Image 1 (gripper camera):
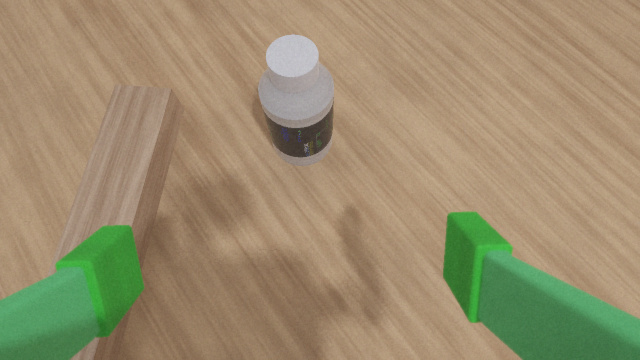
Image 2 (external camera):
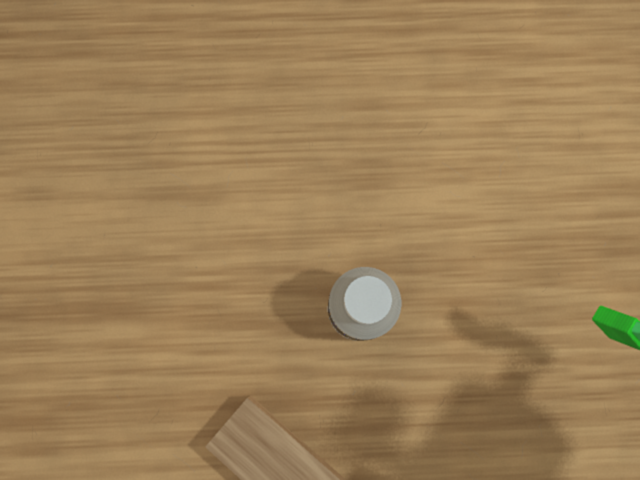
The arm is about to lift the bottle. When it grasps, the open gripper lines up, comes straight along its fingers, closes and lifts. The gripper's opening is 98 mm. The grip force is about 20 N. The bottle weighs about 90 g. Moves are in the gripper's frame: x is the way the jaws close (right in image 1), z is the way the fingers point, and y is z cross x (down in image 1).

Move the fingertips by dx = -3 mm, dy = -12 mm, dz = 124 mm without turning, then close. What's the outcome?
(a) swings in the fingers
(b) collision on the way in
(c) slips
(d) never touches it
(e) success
c
